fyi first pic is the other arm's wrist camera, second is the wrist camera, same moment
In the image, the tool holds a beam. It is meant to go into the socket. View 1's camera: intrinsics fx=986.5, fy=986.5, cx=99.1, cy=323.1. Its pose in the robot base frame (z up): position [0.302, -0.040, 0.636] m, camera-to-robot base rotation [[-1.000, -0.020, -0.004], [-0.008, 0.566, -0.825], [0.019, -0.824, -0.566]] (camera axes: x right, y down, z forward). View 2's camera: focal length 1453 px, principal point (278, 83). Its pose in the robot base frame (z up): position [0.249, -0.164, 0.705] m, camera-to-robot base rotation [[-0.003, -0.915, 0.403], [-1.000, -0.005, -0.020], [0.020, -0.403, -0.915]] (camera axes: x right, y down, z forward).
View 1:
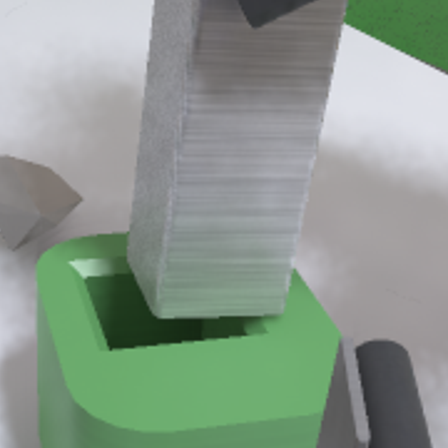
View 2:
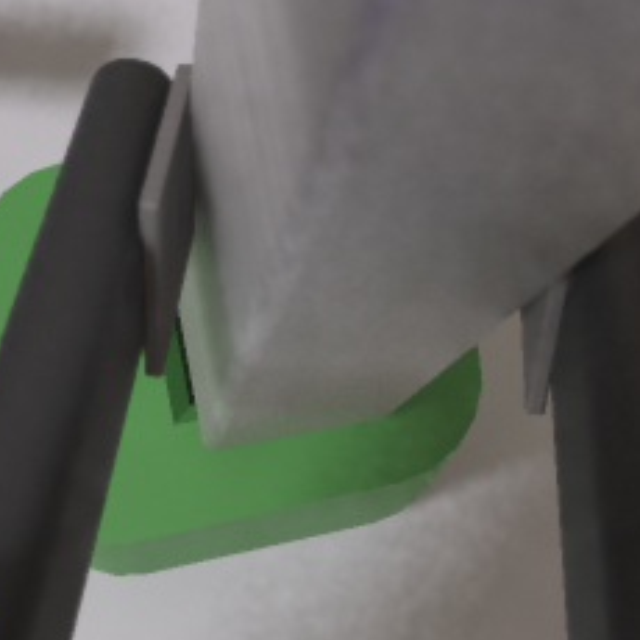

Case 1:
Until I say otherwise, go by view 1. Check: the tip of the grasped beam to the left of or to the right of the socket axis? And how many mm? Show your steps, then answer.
Tip at (202, 283), socket at (163, 295)
Gap along the axis ≈ 1.4 mm
Pushed straight in, it lands at (201, 291)
Its miss has a component of 37.9 px to the right
Scale that way ≈ 6.58 px/mm
Offset = 37.9 / 6.58 = 5.8 mm
=> Right, 5.8 mm
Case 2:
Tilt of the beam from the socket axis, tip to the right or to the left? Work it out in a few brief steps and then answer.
Tip at (202, 283)
30 mm back along its center line: (232, 90)
If it were straight, that would be at (219, 95)
The difference has a component of 12.4 px to the right
At about 7.4 px/mm, that's 12.4 / 7.4 = 1.7 mm
Its rear end leans asin(1.7 / 30) = 3° that way, so its tip points to the left
=> Left
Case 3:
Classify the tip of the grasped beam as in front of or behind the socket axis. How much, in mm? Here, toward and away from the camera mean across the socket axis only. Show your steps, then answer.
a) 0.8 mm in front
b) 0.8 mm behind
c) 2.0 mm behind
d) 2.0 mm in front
View 1: tip at (202, 283), socket at (163, 295)
View 2: tip at (281, 337), socket at (267, 285)
Let g be the gap along the axis, d the offset away from view 1's camera, and s the offset to the right in view 1
s ≈ 5.8 mm
In view 1 it looks 2.2 mm out along the axis: 0.84 g + 0.54 d - 0.01 s = 2.2
In view 2 it looks 1.7 mm across the axis (right is positive): 1.0 d - 0.06 s = 1.7
Solving: g = 1.4 mm, d = 2.0 mm
=> c
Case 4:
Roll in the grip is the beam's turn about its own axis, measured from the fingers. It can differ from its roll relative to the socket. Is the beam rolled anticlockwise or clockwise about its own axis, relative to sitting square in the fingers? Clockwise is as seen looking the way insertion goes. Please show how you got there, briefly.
Across its tip, its midline runs from (138, 284) to (264, 282)
Square in the fingers, that would run from (137, 275) to (268, 291)
So it's rolled about 17° anticlockwise
=> Anticlockwise
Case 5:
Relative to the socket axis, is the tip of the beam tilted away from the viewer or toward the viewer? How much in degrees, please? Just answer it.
Toward, 4°
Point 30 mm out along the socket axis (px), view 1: (175, 108)
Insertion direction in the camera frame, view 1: [-0.02, 0.82, 0.57]
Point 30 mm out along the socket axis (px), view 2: (272, 190)
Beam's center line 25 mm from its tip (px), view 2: (308, 286)
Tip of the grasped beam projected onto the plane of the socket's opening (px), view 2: (281, 340)
